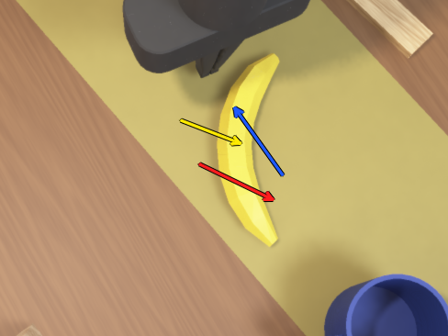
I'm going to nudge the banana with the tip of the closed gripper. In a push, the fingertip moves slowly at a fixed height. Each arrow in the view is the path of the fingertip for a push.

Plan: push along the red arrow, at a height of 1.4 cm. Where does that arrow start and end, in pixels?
From (200, 164) to (272, 199)

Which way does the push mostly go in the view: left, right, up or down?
right

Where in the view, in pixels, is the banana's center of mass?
(244, 145)

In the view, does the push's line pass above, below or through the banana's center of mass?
Below it

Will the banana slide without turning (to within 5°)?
No.
